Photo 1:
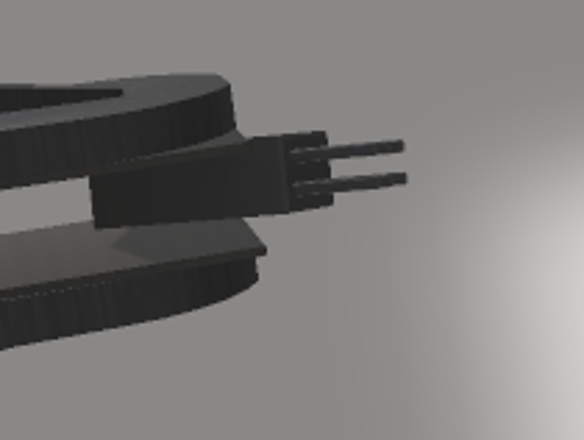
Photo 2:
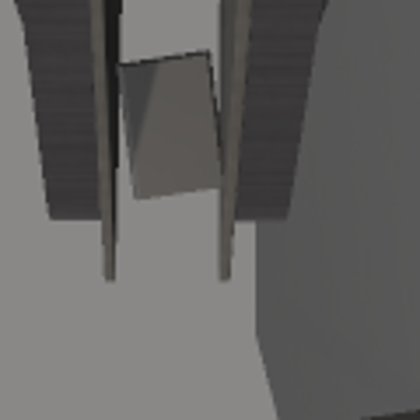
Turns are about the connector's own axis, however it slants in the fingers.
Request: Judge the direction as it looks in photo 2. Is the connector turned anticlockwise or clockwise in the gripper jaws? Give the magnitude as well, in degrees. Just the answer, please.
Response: 8.5° anticlockwise
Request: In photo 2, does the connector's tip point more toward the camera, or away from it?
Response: Away
